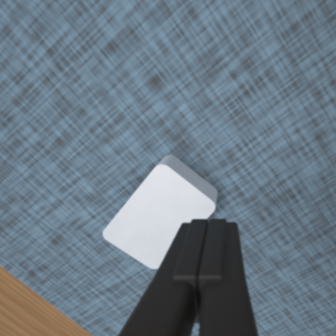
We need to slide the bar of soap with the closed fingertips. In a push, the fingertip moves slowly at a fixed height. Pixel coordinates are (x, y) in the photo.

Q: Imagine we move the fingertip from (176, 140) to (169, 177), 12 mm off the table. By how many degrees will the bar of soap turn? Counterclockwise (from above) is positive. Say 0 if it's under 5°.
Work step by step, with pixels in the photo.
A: In the photo, it goes mostly down.
The center of mass is at (161, 213).
The push's line passes through the center of mass.
Pushing down, through the center of mass, slides it with almost no turn.
Answer: 0
